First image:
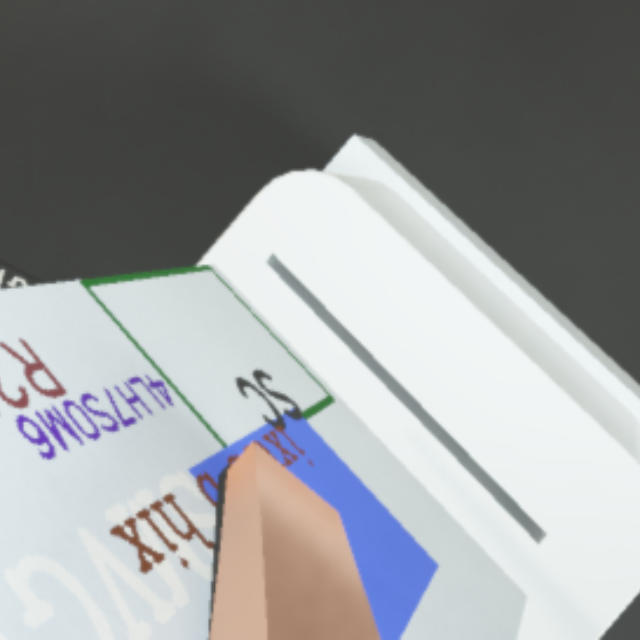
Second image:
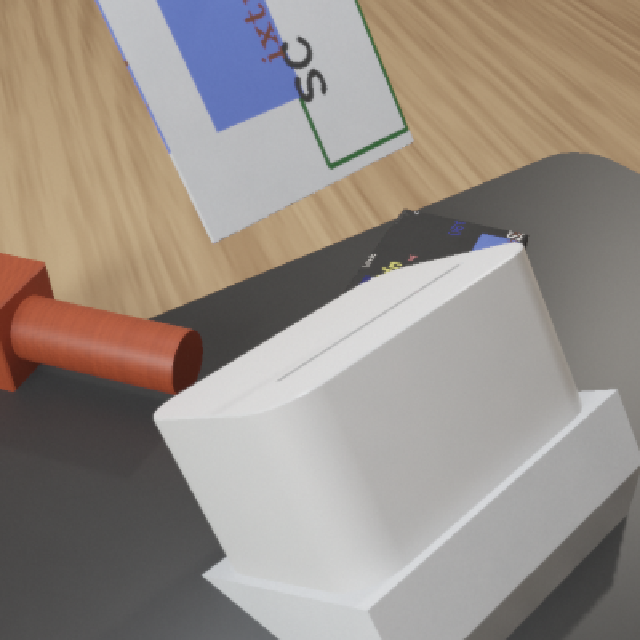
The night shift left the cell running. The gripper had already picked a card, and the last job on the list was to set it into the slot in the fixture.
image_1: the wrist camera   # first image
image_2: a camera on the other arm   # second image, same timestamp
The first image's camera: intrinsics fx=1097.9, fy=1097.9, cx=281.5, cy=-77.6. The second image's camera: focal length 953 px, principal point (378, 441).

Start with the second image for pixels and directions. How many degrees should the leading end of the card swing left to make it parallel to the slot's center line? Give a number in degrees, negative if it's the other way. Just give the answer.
0

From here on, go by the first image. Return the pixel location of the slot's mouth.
(397, 389)

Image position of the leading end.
(357, 420)

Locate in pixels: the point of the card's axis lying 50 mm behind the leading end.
(224, 522)

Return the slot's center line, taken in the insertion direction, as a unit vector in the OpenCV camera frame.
[0.29, 0.25, 0.93]

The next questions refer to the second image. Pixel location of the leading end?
(321, 189)

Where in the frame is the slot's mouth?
(376, 317)

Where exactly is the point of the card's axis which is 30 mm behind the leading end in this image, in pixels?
(253, 33)

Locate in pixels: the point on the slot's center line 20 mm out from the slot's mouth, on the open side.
(336, 224)

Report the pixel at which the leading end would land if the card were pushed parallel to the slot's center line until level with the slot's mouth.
(377, 317)

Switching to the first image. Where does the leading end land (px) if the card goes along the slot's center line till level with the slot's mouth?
(398, 388)

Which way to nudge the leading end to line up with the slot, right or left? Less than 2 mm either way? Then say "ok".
ok
